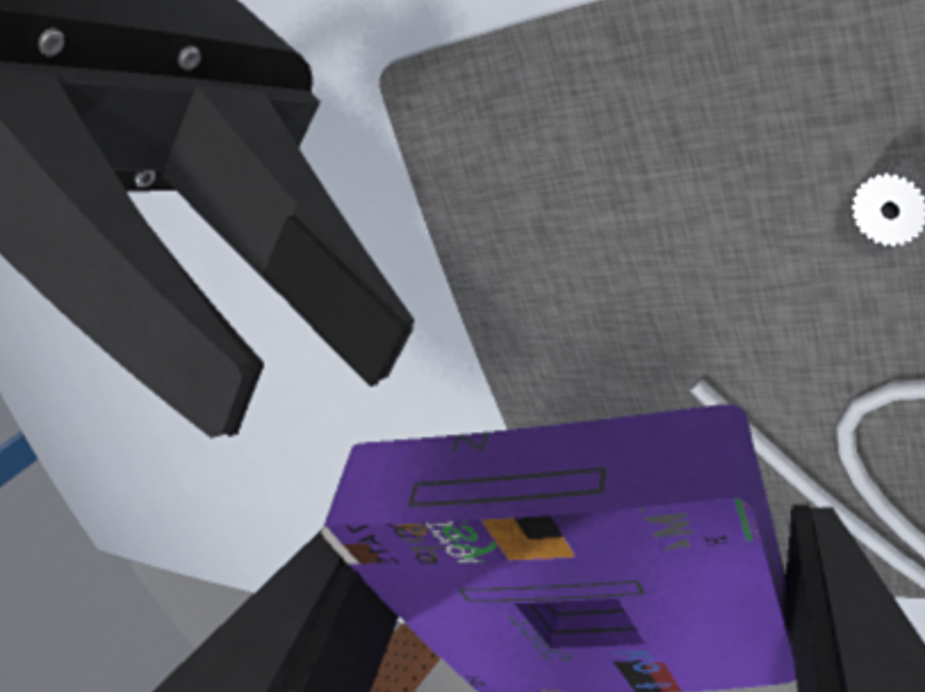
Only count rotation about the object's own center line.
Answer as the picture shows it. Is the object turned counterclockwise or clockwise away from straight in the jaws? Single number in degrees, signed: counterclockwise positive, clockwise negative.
11

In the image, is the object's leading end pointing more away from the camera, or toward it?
Away

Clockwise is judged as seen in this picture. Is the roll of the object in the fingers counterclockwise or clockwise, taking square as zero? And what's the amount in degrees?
Counterclockwise, 11°
